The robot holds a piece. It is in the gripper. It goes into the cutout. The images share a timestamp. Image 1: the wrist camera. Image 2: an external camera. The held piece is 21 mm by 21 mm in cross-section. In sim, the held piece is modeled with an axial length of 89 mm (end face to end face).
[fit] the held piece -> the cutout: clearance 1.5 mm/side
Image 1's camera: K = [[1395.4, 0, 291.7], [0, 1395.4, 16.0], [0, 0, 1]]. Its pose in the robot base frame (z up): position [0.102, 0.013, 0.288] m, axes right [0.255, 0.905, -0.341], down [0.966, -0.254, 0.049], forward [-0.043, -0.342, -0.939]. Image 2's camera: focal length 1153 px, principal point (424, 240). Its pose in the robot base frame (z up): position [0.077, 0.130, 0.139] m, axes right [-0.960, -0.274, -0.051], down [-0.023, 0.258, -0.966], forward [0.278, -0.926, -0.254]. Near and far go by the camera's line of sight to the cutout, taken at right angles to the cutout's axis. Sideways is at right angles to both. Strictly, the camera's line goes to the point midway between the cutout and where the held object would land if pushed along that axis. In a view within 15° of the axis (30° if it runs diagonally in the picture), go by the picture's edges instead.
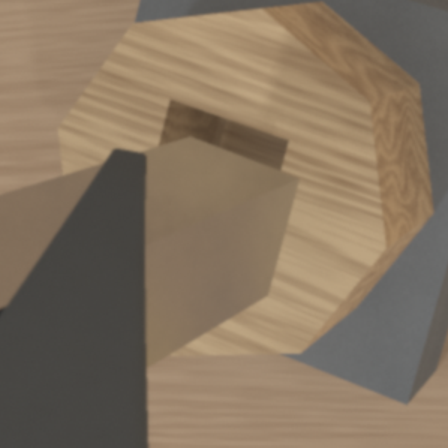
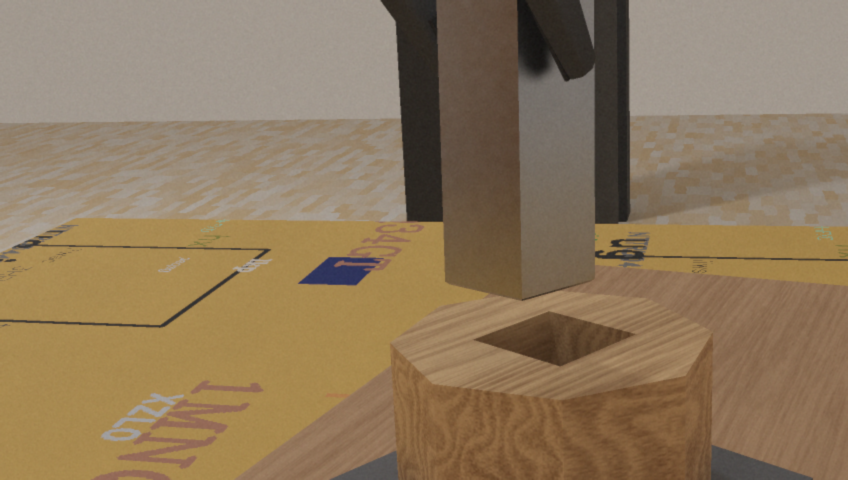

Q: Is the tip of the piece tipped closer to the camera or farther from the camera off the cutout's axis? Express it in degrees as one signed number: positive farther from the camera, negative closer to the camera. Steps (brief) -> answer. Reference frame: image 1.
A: Tip at (230, 214)
20 mm back along its center line: (175, 239)
If it were straight, that would be at (181, 238)
The difference has a component of 6.2 px farther from the camera
At about 5.76 px/mm, that's 6.2 / 5.76 = 1.1 mm
Its back end leans asin(1.1 / 20) = 3° that way, so its tip points closer to the camera
Answer: -3
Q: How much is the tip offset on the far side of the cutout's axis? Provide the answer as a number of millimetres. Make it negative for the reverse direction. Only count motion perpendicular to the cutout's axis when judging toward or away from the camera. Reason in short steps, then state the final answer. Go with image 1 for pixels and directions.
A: Image 1: tip at (230, 214), cutout at (212, 182)
Image 2: tip at (519, 282), cutout at (554, 336)
Let g be the gap along the axis, d the offset away from image 1's camera, and s the offset downward in image 1
s ≈ 6.5 mm
In image 1 it looks -0.8 mm out along the axis: 0.42 g + 0.91 d - 0.03 s = -0.8
In image 2 it looks 10.8 mm out along the axis: 0.94 g + 0.34 d = 10.8
Solving: g = 14.1 mm, d = -7.2 mm
Answer: -7.2
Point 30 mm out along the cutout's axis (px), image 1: (138, 211)
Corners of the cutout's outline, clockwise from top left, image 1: (170, 98), (289, 140), (255, 266), (138, 221)
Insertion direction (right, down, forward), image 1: [0.34, -0.05, 0.94]
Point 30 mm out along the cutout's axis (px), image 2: (551, 195)
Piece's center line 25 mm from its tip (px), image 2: (517, 158)
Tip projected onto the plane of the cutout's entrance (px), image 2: (521, 349)
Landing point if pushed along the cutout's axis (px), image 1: (260, 200)
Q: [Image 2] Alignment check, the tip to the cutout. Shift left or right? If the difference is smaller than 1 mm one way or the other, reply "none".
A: Right
